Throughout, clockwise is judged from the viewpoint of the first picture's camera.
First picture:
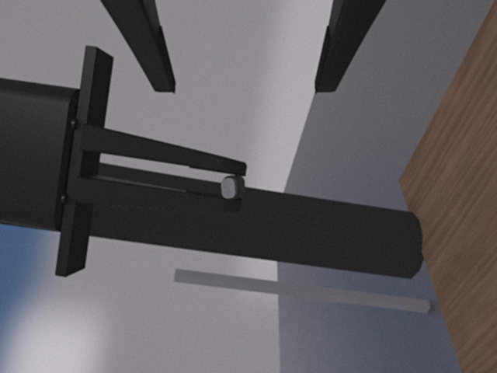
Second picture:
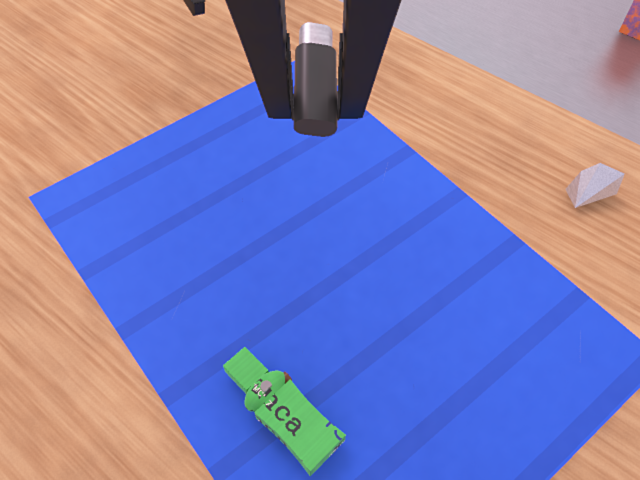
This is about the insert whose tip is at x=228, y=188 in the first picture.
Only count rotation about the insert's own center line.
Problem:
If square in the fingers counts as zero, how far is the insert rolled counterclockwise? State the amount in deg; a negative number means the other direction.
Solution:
+12.4

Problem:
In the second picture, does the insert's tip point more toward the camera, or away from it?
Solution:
away

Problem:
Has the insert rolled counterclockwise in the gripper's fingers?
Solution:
yes
